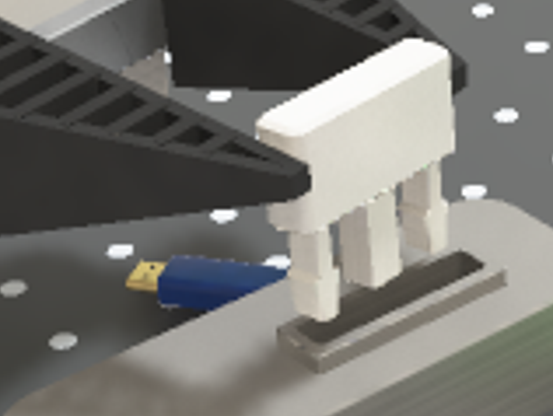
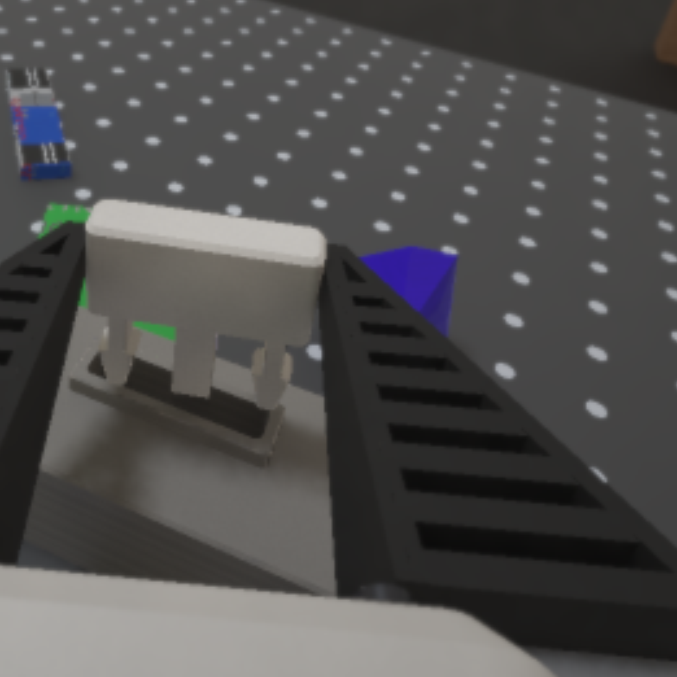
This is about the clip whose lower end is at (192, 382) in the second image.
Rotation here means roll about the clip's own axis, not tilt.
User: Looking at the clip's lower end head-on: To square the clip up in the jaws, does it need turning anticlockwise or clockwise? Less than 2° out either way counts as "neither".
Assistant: Clockwise
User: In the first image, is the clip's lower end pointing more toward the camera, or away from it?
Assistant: Away
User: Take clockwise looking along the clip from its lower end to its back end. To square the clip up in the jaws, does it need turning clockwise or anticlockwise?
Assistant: Clockwise
